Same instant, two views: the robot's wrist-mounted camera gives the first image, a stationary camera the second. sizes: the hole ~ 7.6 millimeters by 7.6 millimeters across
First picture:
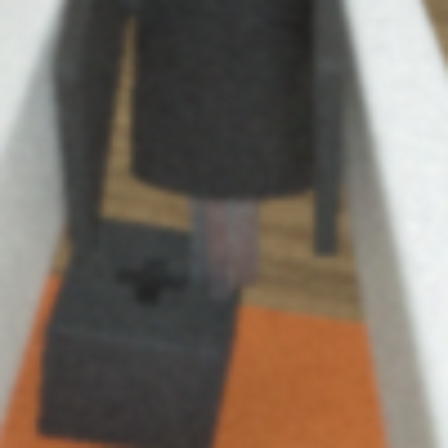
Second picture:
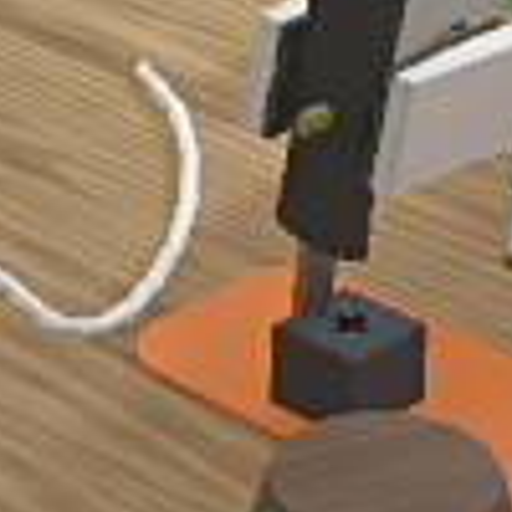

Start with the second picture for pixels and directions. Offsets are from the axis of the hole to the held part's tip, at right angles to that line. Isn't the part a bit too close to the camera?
No
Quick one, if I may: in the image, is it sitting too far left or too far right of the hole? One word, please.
left
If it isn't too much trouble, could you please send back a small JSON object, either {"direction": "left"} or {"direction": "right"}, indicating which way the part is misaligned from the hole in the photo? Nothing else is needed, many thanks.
{"direction": "left"}
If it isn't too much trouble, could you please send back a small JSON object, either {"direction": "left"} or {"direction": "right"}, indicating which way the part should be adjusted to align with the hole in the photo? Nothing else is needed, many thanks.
{"direction": "right"}
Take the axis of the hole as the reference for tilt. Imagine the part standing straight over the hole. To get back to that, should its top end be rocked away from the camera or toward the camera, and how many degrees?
Away from the camera, 2 degrees.
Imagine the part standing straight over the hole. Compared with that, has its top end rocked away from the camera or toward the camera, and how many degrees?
Toward the camera, 2 degrees.
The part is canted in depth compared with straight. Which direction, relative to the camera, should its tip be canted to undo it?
Toward the camera
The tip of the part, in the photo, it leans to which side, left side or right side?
left
